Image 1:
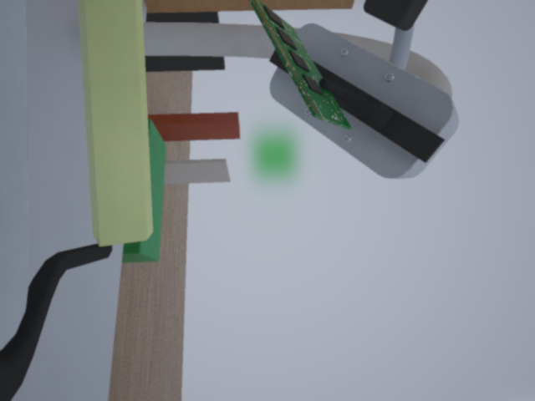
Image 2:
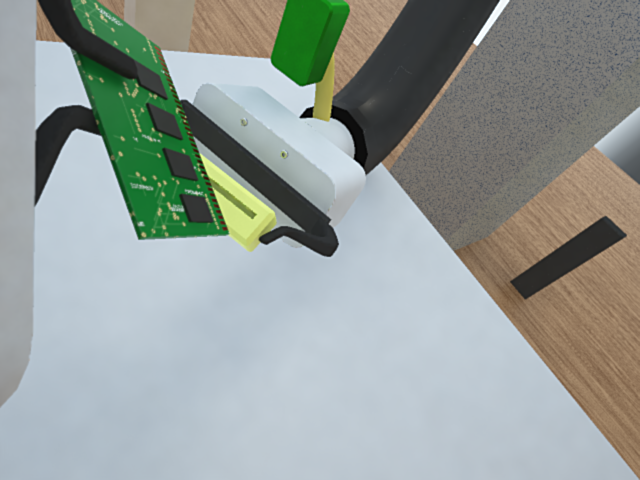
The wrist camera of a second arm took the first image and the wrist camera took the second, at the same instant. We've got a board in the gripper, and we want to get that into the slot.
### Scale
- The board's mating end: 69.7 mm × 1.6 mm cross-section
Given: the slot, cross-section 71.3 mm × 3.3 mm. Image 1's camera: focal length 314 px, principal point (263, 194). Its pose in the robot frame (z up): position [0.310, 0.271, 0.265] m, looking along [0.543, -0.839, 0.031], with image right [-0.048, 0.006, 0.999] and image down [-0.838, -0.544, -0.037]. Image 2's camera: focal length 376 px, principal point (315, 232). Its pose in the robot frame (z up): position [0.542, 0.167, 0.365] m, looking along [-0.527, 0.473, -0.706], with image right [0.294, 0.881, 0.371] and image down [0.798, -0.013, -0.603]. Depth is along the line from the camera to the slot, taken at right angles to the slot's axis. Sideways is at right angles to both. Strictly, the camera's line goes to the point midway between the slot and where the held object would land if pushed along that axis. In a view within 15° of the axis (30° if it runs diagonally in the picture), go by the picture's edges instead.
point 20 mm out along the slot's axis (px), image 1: (198, 81)
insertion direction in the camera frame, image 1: [-0.83, 0.06, -0.55]

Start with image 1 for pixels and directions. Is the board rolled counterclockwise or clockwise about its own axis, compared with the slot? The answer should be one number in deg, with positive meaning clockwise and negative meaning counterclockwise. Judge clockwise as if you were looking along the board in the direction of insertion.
+31.0
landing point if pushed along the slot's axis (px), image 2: (225, 199)
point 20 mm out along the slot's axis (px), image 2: (188, 155)

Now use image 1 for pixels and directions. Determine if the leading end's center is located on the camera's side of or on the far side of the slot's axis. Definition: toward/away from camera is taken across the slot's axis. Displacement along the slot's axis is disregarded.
far side

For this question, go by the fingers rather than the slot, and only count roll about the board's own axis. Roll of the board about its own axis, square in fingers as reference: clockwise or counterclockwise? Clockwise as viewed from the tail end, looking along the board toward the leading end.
counterclockwise

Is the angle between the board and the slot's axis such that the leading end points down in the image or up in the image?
up

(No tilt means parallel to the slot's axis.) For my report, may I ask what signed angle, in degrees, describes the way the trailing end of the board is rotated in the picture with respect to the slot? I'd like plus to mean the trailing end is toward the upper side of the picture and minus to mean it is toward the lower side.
-9.1°
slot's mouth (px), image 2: (200, 173)

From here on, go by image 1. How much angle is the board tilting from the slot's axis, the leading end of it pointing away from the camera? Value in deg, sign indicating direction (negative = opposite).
-19.9
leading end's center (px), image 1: (277, 50)
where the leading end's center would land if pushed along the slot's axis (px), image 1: (136, 16)
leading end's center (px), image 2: (192, 140)
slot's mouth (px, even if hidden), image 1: (140, 73)
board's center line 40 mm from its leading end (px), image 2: (101, 102)

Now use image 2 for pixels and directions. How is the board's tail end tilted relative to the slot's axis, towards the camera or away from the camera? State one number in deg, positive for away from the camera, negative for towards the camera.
-5.5

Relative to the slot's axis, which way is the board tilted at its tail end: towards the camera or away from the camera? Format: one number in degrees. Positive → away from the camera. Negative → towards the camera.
-5.5

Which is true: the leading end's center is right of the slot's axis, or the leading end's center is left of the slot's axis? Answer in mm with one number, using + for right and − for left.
+4

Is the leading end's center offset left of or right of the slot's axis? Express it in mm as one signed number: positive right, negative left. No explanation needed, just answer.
+4
